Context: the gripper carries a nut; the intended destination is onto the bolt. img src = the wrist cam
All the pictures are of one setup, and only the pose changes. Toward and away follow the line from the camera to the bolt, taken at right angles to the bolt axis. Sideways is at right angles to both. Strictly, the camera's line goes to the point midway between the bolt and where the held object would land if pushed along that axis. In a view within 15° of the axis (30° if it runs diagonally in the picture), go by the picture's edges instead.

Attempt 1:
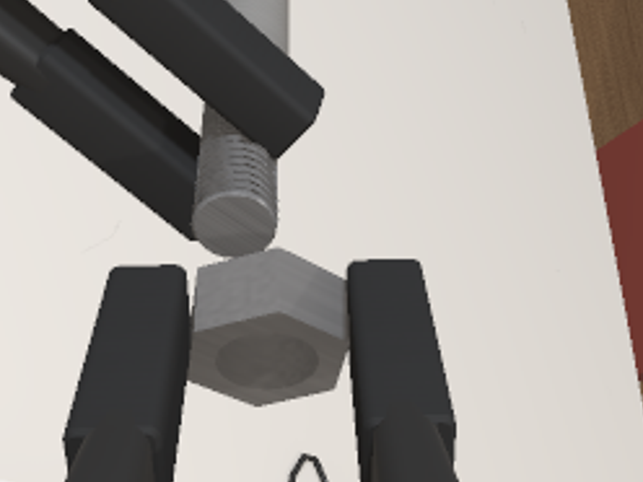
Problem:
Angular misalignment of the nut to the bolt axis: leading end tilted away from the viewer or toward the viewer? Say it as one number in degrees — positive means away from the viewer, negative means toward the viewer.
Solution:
-13
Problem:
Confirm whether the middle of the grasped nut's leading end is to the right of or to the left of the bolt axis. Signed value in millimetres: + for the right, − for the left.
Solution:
4.0
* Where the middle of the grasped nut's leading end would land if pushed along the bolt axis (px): (268, 246)
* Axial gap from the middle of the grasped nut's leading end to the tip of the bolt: 9.0 mm

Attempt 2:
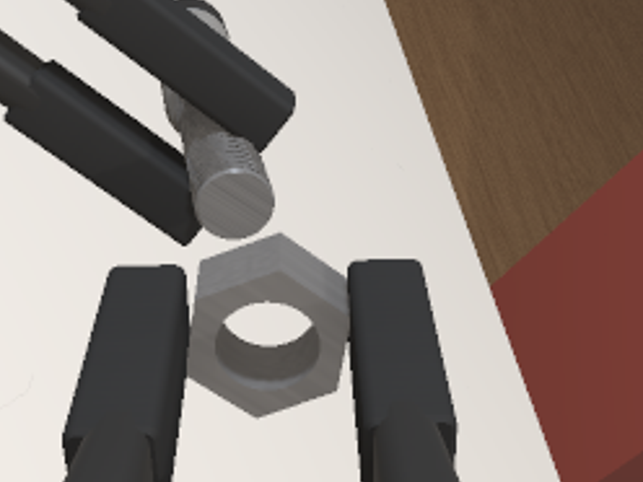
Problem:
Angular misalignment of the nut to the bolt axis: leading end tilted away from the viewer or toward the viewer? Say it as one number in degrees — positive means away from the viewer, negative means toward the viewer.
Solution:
2
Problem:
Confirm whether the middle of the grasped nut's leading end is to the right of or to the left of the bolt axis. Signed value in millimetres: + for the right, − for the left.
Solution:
0.6
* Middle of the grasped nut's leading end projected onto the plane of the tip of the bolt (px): (247, 230)
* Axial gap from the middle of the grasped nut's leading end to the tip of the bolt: 18.1 mm

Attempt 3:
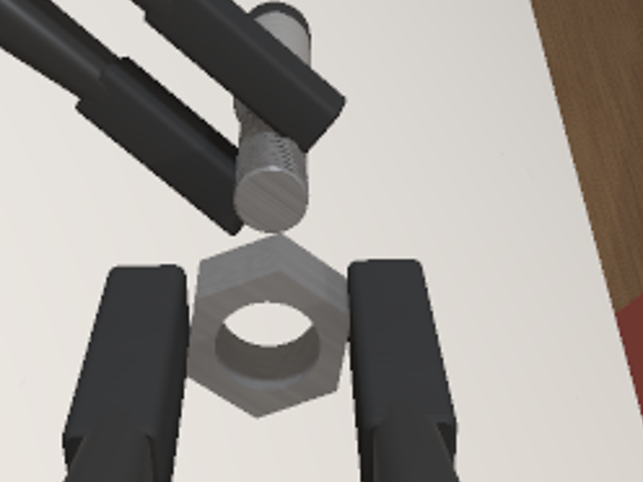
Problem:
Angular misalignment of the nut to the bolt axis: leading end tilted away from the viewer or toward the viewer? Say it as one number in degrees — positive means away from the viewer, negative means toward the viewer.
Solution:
0
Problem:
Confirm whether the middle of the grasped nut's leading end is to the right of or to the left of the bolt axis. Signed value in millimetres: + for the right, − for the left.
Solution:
0.0
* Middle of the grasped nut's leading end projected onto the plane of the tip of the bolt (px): (271, 201)
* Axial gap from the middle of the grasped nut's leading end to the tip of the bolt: 25.9 mm

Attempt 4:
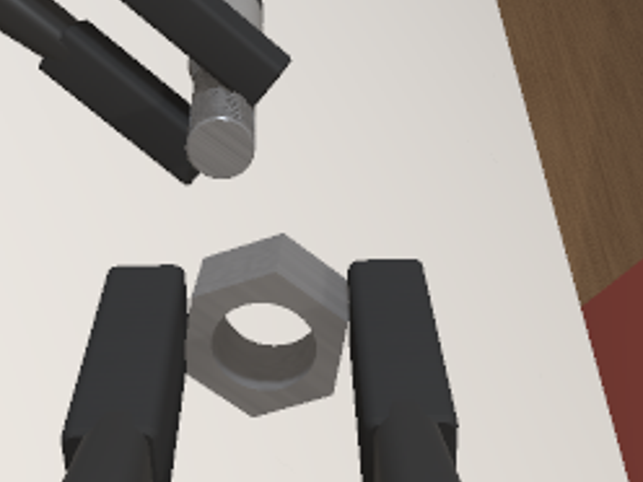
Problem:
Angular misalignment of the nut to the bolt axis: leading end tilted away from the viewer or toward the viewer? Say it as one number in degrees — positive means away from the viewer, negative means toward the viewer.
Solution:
-1
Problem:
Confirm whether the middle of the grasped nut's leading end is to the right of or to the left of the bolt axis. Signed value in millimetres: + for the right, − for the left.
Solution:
6.6
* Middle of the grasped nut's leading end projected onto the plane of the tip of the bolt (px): (267, 152)
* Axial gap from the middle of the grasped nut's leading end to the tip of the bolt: 41.8 mm

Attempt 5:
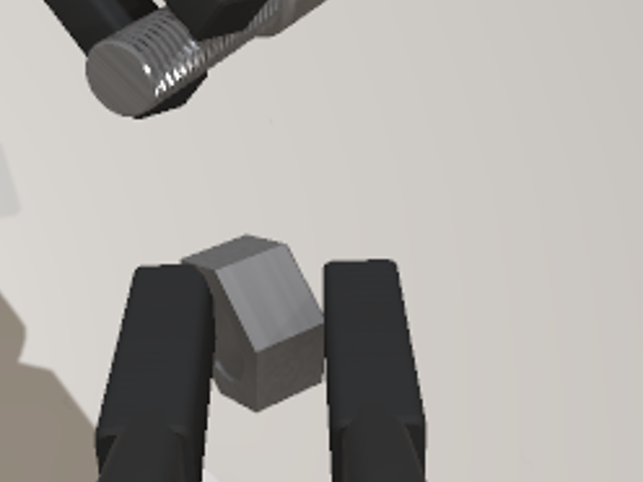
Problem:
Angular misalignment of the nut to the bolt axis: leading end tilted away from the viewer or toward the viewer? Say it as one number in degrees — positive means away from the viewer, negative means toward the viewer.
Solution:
-27
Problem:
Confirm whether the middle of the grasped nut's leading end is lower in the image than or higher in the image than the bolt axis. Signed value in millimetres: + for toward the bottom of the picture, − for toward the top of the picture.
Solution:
31.8
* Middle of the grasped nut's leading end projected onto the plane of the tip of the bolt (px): (340, 244)
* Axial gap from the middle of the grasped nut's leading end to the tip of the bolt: 14.5 mm

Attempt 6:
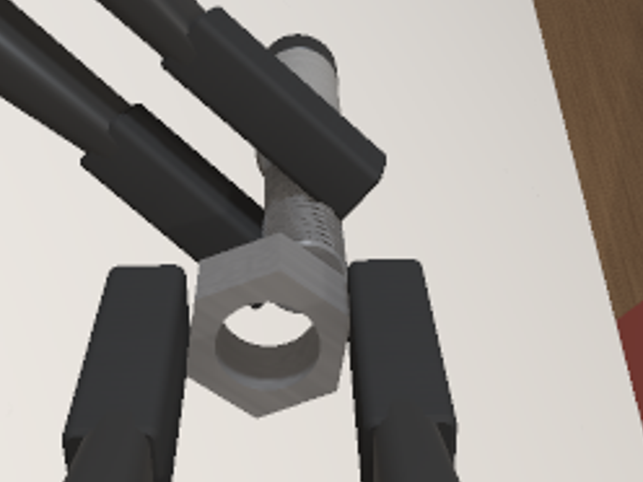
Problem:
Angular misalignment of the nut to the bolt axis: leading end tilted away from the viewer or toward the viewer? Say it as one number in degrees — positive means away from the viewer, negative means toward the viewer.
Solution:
0
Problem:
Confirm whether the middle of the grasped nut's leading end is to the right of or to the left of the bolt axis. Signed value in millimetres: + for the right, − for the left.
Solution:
-4.0
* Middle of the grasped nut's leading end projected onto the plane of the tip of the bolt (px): (269, 284)
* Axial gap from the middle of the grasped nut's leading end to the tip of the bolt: 4.4 mm

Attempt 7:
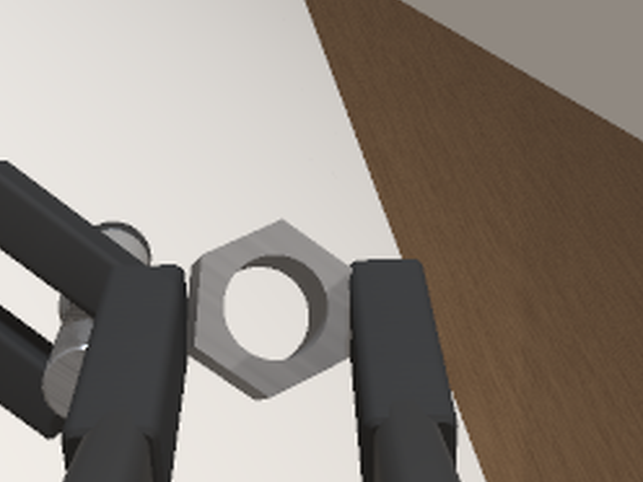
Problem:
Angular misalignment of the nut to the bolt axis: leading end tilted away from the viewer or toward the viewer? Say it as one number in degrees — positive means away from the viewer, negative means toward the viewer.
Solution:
22
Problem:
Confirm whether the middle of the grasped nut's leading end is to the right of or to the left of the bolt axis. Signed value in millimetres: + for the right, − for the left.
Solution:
19.6
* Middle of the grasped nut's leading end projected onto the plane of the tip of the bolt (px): (252, 289)
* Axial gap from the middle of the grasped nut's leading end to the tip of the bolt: 12.1 mm

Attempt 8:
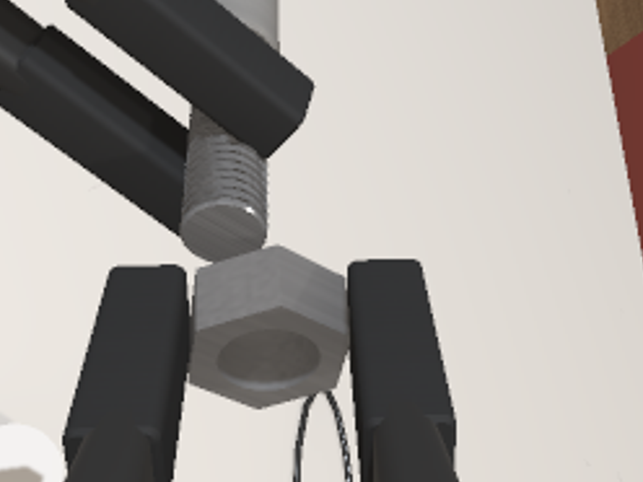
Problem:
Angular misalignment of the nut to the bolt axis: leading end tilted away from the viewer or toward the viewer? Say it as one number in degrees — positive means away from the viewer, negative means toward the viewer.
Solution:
-5
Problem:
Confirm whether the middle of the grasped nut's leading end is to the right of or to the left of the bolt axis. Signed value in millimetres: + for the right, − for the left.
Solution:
4.8
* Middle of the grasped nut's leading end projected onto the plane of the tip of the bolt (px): (266, 253)
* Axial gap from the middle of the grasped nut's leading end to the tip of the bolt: 7.1 mm
